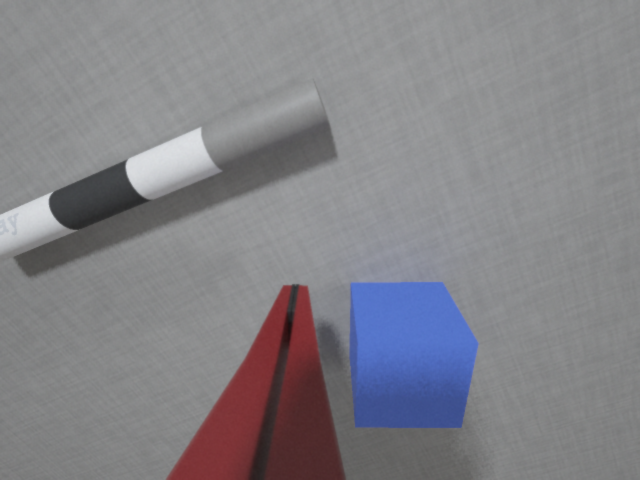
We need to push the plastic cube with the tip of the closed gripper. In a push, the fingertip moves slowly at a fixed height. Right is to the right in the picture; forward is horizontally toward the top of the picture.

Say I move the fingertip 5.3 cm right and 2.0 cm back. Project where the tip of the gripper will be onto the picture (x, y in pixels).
[452, 352]

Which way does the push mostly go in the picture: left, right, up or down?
right

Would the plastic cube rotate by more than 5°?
Yes

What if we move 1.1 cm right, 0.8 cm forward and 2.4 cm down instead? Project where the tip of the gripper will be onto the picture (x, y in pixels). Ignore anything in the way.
[329, 249]
